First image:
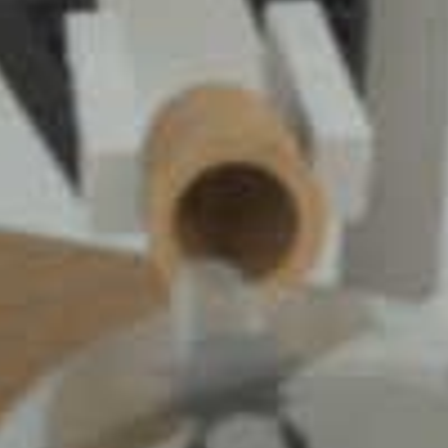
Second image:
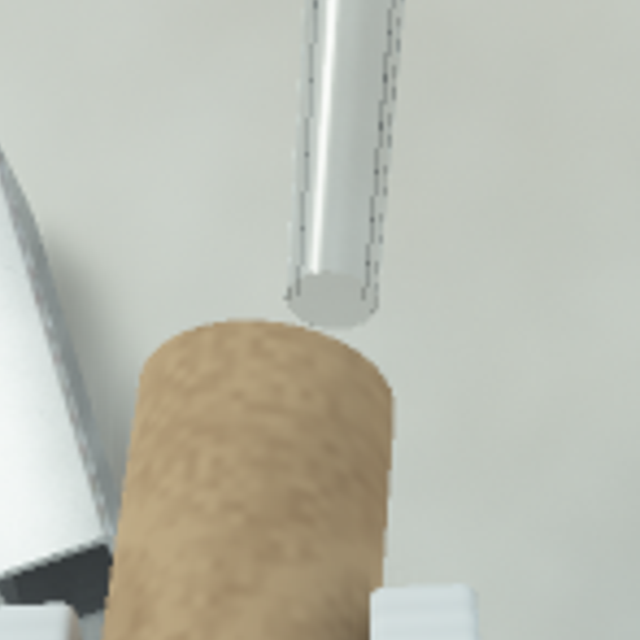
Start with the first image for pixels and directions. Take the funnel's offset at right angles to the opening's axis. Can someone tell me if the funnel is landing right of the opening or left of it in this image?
It's landing left of it.
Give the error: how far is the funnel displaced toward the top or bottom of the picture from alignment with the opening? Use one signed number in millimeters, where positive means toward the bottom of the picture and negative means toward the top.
+3.6 mm
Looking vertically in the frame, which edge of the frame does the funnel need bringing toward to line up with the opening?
The top edge
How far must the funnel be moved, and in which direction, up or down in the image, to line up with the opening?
3.6 mm up
